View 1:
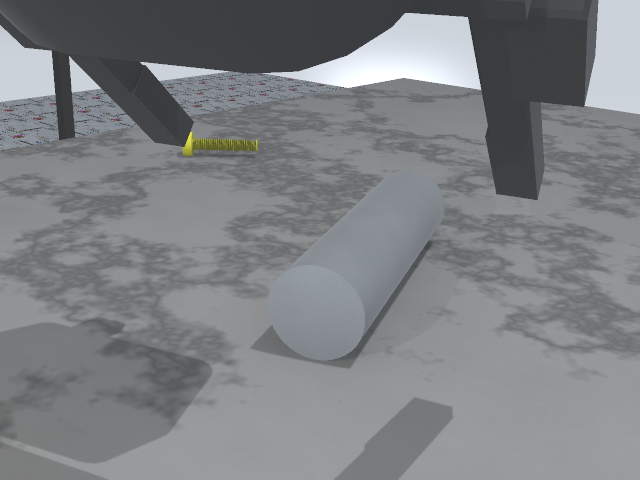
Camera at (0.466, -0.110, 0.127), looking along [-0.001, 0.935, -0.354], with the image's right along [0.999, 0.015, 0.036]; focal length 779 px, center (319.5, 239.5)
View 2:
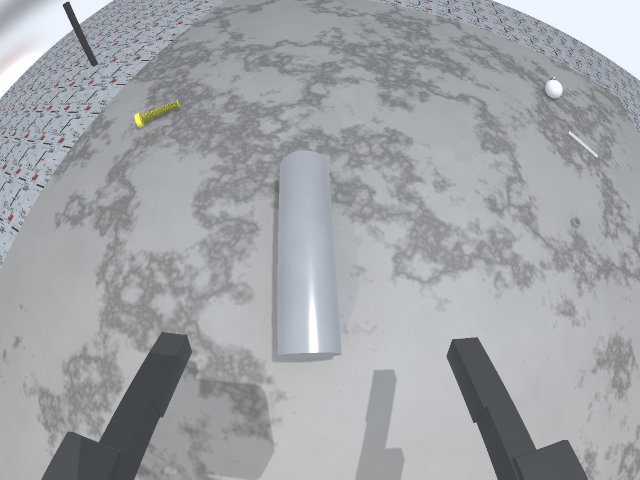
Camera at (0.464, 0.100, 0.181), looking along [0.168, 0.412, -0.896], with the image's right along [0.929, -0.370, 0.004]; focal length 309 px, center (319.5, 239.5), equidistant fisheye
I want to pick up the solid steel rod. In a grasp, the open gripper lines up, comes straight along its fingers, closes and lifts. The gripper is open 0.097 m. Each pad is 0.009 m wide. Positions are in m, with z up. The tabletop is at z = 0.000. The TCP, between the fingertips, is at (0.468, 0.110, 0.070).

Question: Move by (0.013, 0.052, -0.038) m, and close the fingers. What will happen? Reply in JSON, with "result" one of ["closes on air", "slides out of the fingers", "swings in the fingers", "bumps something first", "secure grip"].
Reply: {"result": "slides out of the fingers"}

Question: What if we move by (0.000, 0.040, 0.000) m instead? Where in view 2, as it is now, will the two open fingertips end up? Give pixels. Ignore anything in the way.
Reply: (170, 253) and (404, 258)

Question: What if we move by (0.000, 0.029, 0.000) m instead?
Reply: (174, 276) and (416, 281)

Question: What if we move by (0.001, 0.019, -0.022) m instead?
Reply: (199, 311) and (413, 316)

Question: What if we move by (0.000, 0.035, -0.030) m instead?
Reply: (197, 285) and (392, 290)
